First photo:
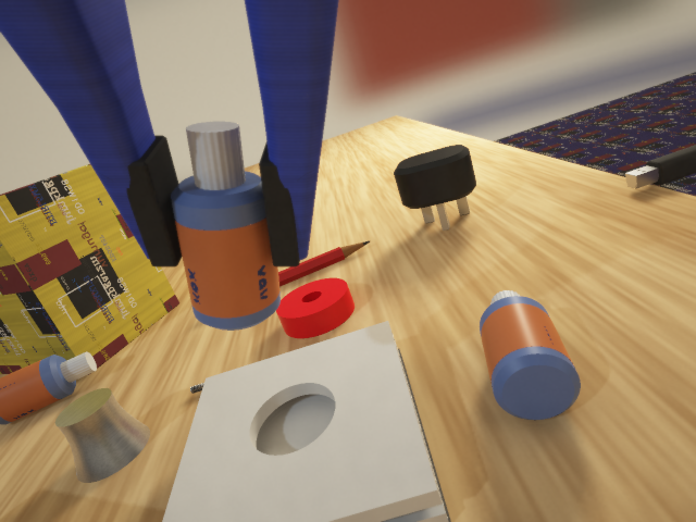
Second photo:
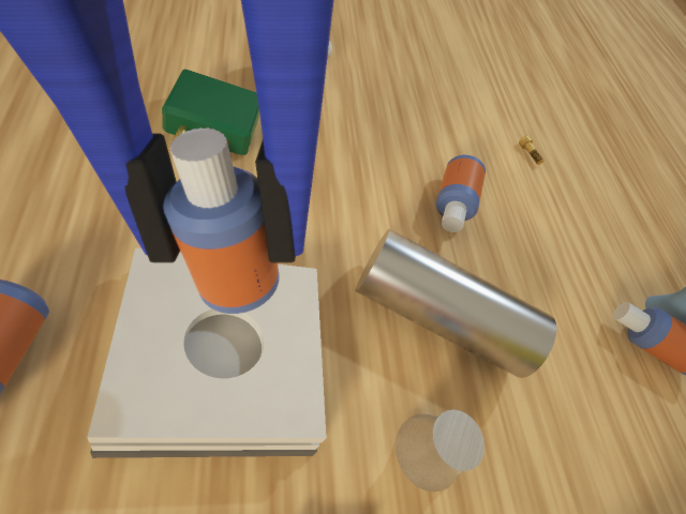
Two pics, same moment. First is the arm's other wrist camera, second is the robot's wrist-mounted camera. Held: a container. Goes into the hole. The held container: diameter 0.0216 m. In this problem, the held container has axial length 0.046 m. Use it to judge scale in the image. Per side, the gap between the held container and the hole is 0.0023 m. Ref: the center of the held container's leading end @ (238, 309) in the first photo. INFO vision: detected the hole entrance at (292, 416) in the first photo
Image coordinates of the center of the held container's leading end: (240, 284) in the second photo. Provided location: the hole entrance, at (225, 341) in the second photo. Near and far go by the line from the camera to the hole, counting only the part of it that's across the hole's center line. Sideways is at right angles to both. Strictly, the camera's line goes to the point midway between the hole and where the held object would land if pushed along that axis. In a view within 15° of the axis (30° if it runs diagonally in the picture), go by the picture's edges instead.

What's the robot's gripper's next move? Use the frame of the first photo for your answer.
Tilt the container's back end 15° left and 9° away from the camera, pivoting on its leading end. Move the container 1.7 mm towards the camera. Then push it straight in.
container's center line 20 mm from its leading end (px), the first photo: (228, 238)
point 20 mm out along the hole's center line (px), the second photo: (231, 311)
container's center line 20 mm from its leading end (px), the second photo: (225, 234)
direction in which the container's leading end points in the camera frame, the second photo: [0.00, 0.65, 0.76]
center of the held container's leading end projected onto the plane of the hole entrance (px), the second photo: (225, 345)
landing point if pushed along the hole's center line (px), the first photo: (291, 412)

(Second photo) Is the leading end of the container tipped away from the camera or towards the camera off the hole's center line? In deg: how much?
1° towards
